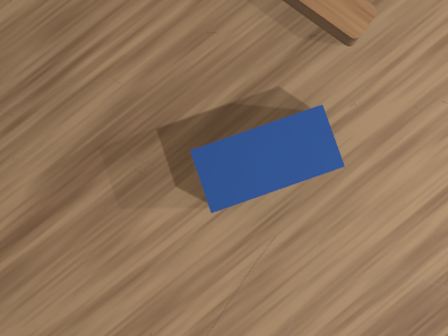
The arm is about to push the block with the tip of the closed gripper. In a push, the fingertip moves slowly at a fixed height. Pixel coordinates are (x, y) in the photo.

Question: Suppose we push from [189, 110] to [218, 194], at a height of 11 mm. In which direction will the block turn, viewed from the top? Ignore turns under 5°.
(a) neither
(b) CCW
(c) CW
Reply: b
